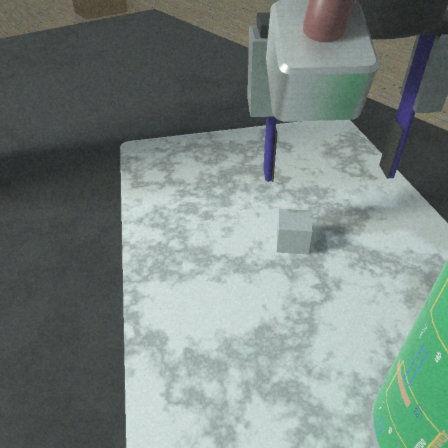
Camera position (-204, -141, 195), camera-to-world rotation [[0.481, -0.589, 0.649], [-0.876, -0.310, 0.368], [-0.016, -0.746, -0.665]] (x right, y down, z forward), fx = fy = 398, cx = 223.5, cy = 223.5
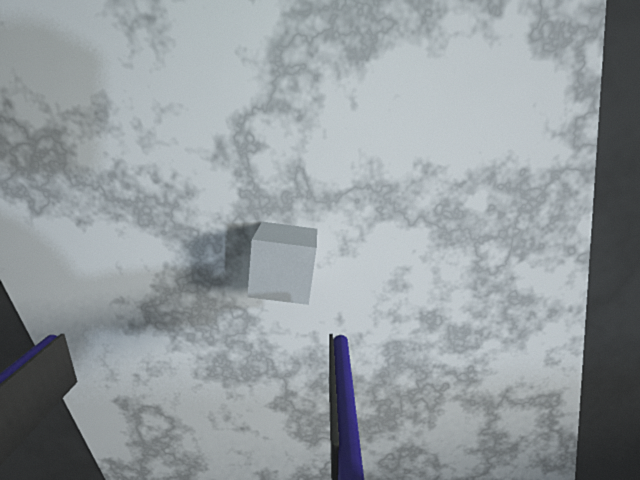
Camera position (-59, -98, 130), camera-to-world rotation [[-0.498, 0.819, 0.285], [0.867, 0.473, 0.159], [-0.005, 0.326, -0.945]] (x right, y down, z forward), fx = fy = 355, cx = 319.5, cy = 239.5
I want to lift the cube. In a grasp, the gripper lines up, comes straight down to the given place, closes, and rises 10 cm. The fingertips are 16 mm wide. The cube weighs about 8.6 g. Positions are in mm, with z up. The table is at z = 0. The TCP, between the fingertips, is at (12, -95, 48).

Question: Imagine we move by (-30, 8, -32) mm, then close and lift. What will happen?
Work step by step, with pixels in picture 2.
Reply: Open fingertips: (183, 242) and (391, 242)
Their height above the table: 16 mm
Way in: clear.
The fingers overlap it by 6 mm from their tips.
Width at the pads: 21 mm
Once gripped, the pads press on it head-on.
Weight: about 8.6 g
Center of mass: (284, 261), 7 mm horizontally from the middle of where it's gripped
The pads can hold that.
Answer: It's held firmly, and lifts cleanly.

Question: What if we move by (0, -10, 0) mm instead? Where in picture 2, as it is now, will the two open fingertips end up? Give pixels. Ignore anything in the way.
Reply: (35, 342) and (296, 342)

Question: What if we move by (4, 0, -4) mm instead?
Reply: (77, 358) and (322, 358)

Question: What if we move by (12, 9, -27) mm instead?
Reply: (137, 345) and (332, 345)

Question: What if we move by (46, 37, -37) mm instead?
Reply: (182, 416) and (348, 417)

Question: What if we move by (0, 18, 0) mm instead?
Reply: (135, 385) and (384, 385)

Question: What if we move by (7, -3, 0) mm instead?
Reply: (54, 372) and (307, 372)
